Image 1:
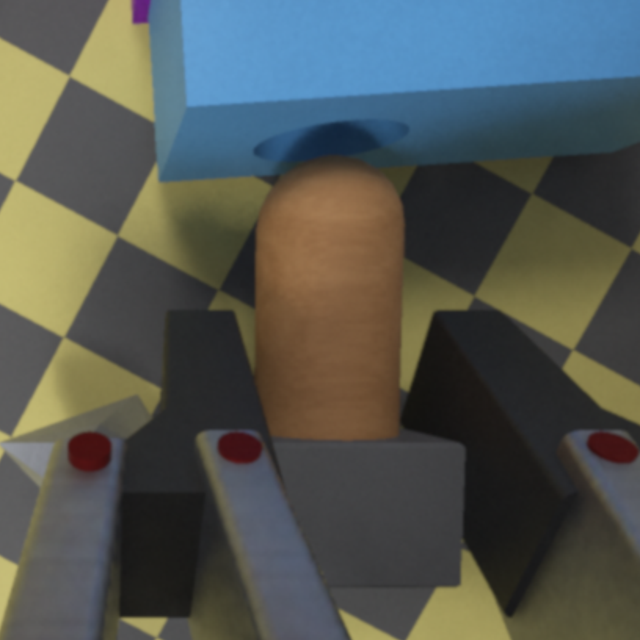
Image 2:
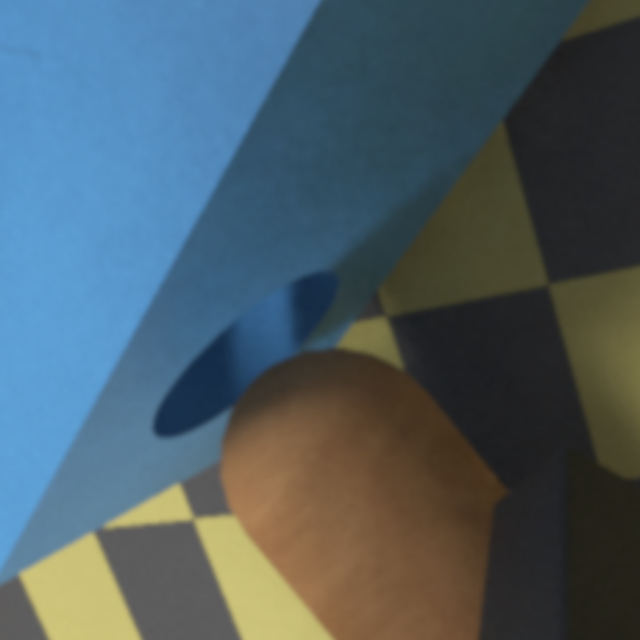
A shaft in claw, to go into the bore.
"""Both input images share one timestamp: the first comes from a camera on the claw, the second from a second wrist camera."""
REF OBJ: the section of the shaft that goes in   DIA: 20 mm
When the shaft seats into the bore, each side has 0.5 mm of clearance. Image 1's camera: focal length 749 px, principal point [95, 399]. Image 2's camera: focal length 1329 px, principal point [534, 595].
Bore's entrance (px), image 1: [329, 142]
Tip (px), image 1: [329, 158]
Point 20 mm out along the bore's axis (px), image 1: [335, 284]
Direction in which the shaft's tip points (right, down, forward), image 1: [0.00, -1.00, -0.06]
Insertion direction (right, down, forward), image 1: [-0.07, -1.00, -0.07]
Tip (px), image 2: [265, 375]
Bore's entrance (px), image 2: [247, 356]
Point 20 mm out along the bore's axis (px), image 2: [402, 526]
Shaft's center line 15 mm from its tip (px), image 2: [374, 509]
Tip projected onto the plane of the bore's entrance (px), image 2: [247, 356]
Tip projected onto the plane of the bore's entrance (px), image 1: [328, 142]

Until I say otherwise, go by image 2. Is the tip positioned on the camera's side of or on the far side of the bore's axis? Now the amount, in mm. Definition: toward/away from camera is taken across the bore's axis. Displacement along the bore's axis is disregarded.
0.0 mm

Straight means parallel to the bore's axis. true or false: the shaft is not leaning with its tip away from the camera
true

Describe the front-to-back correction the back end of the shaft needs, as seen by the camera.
Leaning toward the camera

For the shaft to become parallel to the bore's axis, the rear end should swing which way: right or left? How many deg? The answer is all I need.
2.9° right

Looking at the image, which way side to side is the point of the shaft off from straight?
Right

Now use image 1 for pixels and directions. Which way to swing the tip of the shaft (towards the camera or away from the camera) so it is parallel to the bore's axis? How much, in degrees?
1.4° towards

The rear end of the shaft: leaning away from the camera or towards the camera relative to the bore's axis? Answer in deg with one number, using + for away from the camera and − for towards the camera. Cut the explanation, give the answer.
-1.4
